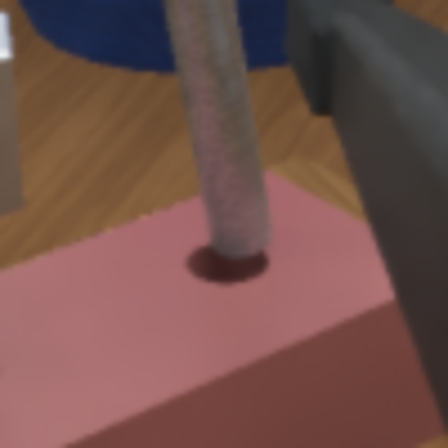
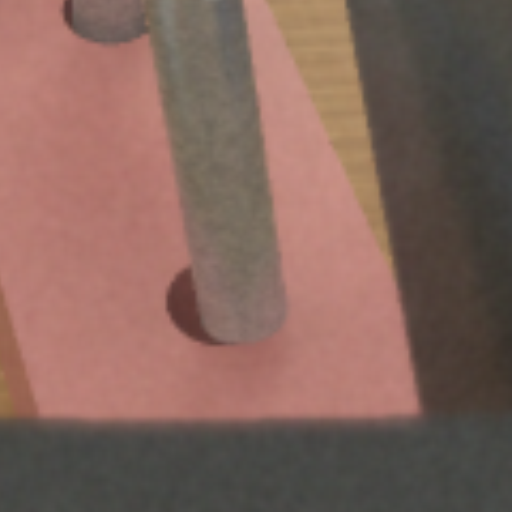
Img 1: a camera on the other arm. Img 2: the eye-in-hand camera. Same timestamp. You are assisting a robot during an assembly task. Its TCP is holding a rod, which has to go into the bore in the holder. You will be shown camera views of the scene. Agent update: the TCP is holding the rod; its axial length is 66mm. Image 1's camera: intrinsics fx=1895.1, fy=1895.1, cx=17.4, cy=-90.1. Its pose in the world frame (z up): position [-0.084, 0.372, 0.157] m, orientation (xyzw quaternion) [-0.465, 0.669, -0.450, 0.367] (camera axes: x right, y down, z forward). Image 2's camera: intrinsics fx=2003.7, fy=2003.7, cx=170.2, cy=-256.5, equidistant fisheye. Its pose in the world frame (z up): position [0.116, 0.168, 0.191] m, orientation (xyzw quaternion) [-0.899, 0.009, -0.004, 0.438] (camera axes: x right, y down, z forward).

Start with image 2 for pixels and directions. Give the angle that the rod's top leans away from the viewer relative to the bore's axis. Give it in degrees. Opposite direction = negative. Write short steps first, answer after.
If it were straight, the rod would be seen about 36° from end-on
It's seen about 46° from end-on
Its top leans 46 - 36 = 10° away from the viewer, so its tip points toward the viewer
Answer: 10
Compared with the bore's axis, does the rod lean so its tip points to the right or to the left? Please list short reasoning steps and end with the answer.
Tip at (244, 312)
30 mm back along its center line: (205, 74)
If it were straight, that would be at (253, 112)
The difference has a component of 50.5 px to the left
At about 11.38 px/mm, that's 50.5 / 11.38 = 4.4 mm
Its top leans asin(4.4 / 30) = 8° that way, so its tip points to the right
Answer: right
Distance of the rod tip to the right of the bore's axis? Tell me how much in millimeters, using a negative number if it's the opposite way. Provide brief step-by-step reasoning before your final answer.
Tip at (244, 312), bore at (221, 300)
Gap along the axis ≈ 2.2 mm
Pushed straight in, it lands at (244, 325)
Its miss has a component of 23.2 px to the right
Scale that way ≈ 10.1 px/mm
Offset = 23.2 / 10.1 = 2.3 mm
Answer: 2.3
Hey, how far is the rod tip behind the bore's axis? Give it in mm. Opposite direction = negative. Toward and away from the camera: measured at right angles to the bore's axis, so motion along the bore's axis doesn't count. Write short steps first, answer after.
Image 2: tip at (244, 312), bore at (221, 300)
Image 1: tip at (241, 236), bore at (227, 262)
Let g be the gap along the axis, d the offset away from image 2's camera, and s the offset to the right in image 2
s ≈ 2.3 mm
In image 2 it looks -1.1 mm out along the axis: 0.59 g + 0.81 d - 0.01 s = -1.1
In image 1 it looks 3.4 mm out along the axis: 0.87 g - 0.15 d + 0.47 s = 3.4
Solving: g = 2.2 mm, d = -2.9 mm
Answer: -2.9
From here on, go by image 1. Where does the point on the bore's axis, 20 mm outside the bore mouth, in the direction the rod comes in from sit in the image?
(221, 127)
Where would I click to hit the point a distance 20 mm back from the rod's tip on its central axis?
(220, 117)
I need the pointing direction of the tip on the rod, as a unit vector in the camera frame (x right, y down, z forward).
[0.20, 0.85, 0.49]
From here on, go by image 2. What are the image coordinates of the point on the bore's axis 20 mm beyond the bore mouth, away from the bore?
(225, 174)
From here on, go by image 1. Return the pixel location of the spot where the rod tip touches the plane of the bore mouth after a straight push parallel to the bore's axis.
(242, 250)
